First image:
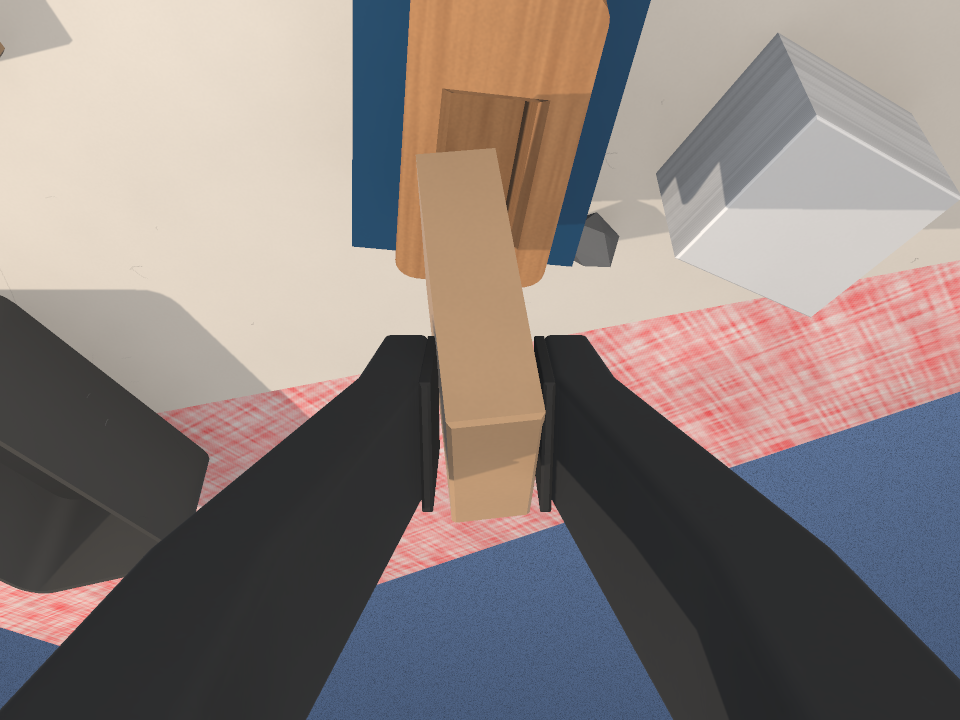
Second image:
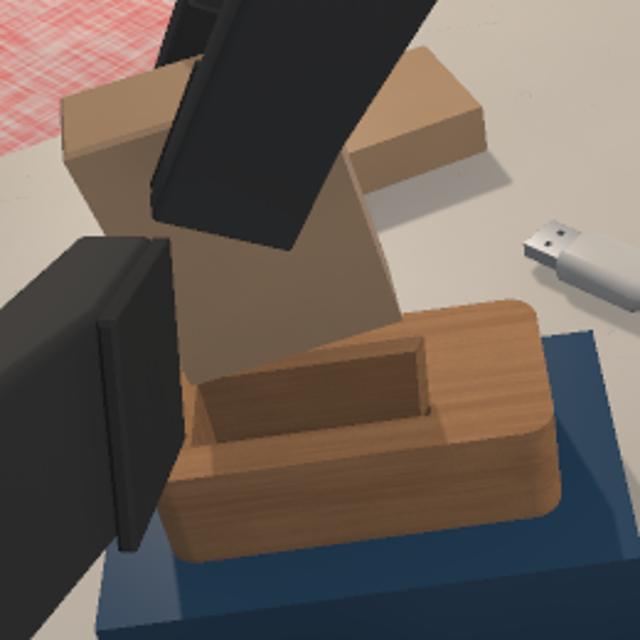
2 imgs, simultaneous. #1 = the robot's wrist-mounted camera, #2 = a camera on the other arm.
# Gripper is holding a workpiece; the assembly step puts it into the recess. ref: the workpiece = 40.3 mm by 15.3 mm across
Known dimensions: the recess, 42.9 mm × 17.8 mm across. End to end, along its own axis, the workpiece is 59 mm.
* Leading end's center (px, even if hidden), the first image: (457, 220)
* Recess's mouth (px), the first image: (481, 188)
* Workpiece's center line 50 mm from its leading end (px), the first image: (486, 428)
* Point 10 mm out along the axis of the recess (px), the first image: (481, 217)
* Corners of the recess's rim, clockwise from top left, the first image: (451, 98), (538, 108), (507, 261), (434, 255)
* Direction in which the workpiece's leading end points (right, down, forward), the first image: [-0.12, -0.84, 0.53]
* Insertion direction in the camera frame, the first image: [0.00, -0.77, 0.64]
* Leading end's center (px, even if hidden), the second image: (292, 325)
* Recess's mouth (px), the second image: (304, 390)
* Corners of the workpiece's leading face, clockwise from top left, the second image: (189, 330), (385, 269), (399, 321), (196, 384)
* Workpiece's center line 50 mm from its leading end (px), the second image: (203, 131)
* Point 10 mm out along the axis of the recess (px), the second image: (294, 352)
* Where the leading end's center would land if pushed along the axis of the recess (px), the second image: (303, 371)
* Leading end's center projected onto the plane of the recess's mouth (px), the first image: (458, 185)

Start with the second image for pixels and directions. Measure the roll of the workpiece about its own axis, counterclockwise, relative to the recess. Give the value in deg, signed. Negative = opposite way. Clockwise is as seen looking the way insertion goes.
7.1

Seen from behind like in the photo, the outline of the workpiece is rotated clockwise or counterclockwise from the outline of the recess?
counterclockwise

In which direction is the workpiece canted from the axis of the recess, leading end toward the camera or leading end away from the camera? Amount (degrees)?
Away, 6.7°

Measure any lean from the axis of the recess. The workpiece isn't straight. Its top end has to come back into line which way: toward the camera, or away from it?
away

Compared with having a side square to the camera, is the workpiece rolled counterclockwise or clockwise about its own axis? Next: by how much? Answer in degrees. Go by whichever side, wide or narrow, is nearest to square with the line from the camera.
Clockwise, 9.9°

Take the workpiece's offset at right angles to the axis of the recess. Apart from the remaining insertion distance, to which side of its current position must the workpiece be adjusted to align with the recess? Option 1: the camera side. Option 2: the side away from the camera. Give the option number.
1

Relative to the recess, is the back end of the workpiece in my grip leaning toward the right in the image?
No

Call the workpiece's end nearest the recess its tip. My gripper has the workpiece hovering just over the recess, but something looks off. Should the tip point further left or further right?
Further left.

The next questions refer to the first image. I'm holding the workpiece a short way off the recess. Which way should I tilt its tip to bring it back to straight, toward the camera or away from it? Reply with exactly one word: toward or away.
away
